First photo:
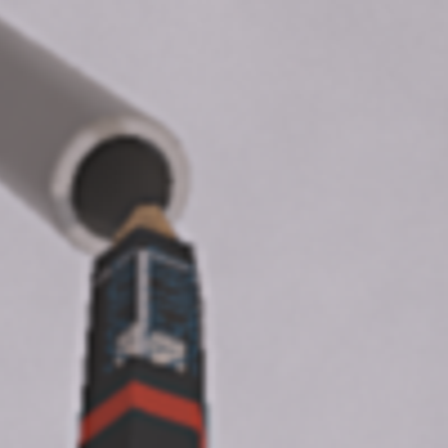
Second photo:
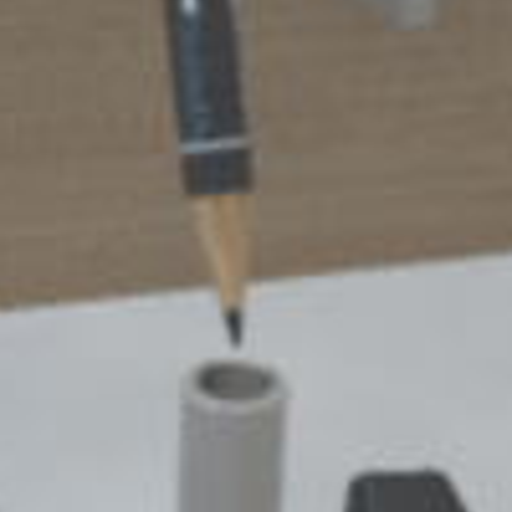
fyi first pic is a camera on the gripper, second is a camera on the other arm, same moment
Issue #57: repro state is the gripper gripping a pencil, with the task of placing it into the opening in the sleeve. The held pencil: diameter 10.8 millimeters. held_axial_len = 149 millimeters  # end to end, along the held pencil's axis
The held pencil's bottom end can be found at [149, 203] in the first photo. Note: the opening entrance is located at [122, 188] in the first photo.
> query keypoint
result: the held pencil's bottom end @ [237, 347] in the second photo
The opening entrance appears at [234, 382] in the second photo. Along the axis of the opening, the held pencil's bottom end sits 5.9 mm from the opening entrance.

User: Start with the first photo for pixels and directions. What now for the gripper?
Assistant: Swing the pencil's back end 21 degrees right, pivoting on its leading end. Shift the pencil 0.07 cm left. Then guide it straight in.
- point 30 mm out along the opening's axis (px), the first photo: [237, 274]
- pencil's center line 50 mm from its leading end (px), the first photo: [145, 401]
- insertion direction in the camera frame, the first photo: [-0.36, -0.38, 0.85]
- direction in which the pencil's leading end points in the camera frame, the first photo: [0.00, -0.44, 0.90]
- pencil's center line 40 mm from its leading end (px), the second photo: [205, 61]
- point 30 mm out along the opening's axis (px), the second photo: [242, 186]
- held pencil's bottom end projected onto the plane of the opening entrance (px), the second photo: [235, 384]
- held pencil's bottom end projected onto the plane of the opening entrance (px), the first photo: [128, 187]
